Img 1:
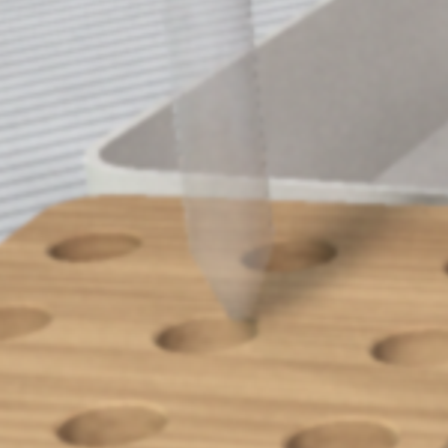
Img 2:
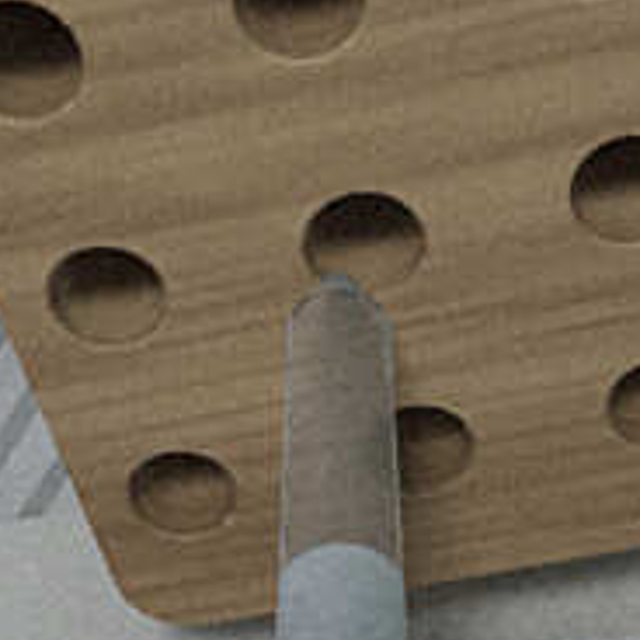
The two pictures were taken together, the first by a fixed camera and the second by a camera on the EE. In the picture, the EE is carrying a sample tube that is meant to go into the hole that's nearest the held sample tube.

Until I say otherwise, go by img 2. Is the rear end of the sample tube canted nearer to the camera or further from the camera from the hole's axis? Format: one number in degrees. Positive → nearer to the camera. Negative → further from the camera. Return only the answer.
0
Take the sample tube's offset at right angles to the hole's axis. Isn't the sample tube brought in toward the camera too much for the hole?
No
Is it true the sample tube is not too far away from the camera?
No
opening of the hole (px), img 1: (206, 332)
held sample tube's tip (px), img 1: (239, 316)
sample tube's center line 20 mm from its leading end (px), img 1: (224, 181)
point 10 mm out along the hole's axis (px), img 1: (198, 266)
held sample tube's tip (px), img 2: (338, 281)
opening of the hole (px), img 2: (364, 247)
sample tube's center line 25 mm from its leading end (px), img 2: (339, 405)
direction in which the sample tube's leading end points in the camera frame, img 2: [-0.01, -0.60, 0.80]
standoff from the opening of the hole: 1.4 mm
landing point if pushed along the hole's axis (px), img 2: (338, 274)
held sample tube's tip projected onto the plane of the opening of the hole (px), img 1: (240, 326)
